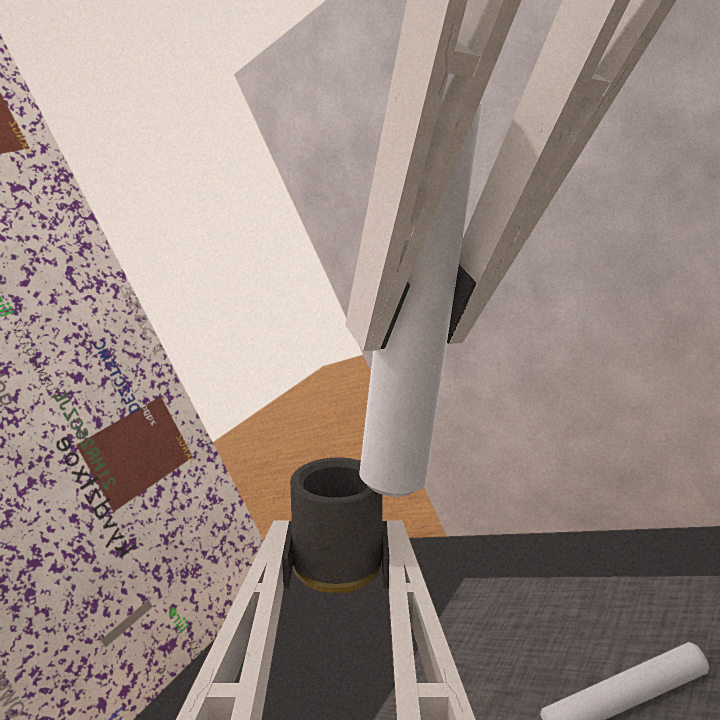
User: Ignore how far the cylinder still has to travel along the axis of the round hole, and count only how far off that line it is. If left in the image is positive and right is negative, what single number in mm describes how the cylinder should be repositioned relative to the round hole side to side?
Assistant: +13.1 mm
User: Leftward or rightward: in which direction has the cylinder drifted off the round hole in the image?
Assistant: Rightward
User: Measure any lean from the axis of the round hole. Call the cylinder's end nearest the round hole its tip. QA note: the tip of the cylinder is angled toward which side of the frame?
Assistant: Left
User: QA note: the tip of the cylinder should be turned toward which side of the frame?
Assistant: Right
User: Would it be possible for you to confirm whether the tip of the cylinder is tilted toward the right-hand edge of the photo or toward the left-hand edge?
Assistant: It is tilted toward the left-hand edge.
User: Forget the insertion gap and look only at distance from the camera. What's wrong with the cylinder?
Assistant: Too close to the camera.
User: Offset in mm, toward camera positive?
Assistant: 6.5 mm
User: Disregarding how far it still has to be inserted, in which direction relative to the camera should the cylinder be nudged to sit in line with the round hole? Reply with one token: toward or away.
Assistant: away
